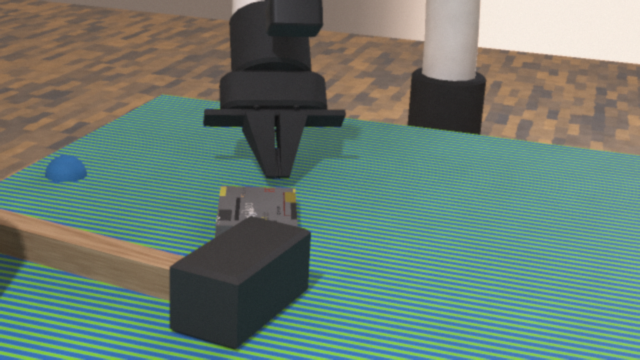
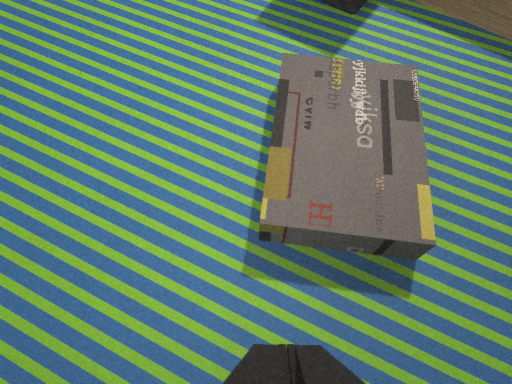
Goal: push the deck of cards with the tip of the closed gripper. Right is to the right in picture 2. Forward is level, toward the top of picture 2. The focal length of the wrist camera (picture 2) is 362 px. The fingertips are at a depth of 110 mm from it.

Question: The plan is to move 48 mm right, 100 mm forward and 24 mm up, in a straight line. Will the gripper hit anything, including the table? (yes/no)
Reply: no
